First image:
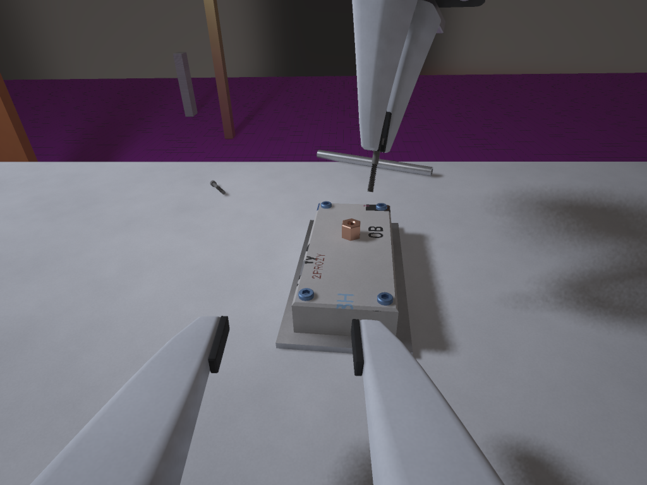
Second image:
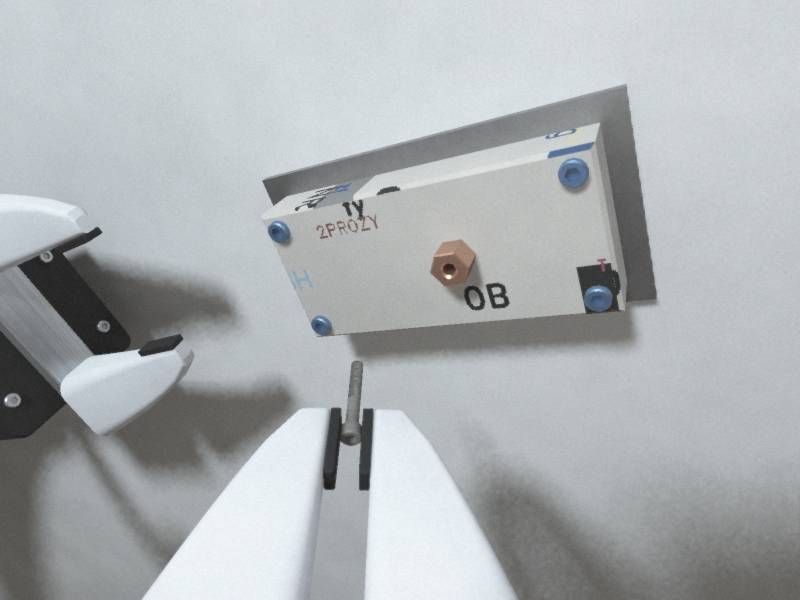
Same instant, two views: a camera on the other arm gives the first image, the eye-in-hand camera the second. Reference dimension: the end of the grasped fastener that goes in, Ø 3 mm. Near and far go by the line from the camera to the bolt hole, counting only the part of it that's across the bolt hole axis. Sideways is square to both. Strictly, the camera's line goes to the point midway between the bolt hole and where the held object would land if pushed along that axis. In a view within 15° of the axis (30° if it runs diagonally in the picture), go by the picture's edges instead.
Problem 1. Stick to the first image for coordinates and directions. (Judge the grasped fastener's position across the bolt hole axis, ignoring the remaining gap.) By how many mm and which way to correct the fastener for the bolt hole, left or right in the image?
8.6 mm left
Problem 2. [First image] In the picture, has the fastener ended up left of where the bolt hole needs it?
No
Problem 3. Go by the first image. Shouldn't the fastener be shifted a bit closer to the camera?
No
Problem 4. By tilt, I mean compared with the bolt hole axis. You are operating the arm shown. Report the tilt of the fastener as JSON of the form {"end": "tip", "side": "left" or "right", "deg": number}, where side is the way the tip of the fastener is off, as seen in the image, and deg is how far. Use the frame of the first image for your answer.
{"end": "tip", "side": "left", "deg": 7.1}
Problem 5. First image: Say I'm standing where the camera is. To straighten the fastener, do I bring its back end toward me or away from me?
Toward
